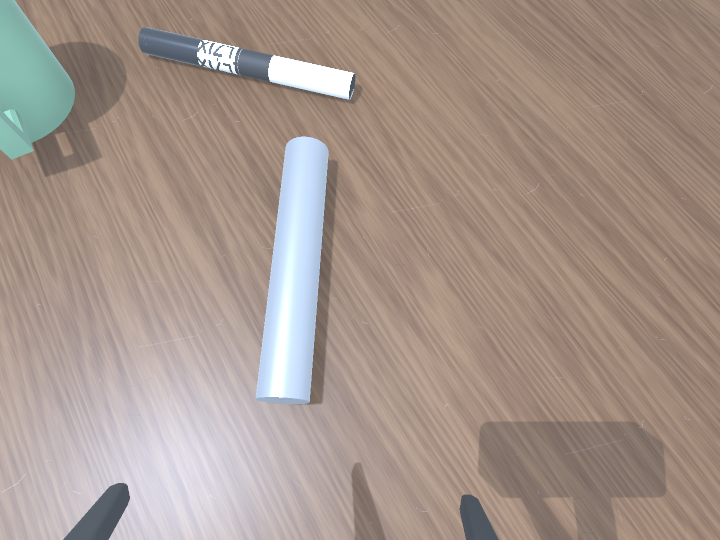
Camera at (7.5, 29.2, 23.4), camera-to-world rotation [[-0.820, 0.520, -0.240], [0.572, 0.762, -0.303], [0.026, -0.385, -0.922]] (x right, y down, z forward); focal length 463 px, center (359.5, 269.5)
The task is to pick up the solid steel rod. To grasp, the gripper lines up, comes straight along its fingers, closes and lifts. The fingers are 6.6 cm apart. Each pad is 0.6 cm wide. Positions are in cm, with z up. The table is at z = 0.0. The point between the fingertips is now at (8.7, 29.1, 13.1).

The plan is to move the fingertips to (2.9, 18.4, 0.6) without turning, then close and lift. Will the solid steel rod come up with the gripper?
Yes.

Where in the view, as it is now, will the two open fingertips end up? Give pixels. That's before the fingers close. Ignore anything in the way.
(244, 233) and (365, 238)

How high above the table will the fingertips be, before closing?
0.6 cm
